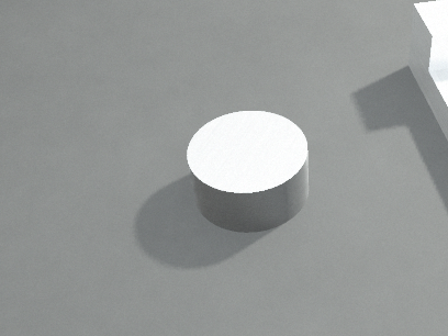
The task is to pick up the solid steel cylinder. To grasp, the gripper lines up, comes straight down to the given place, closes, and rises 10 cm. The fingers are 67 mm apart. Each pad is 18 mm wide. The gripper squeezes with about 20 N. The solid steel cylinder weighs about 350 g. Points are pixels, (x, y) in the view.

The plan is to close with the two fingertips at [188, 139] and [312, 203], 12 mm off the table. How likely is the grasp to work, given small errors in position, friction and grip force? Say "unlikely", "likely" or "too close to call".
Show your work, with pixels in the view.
Way in: clear.
The fingers overlap it by 11 mm from their tips.
Width at the pads: 48 mm
Once gripped, the pads press on it head-on.
Weight: about 350 g
Center of mass: [249, 169], 1 mm horizontally from the middle of where it's gripped
The pads can hold that.
Answer: likely
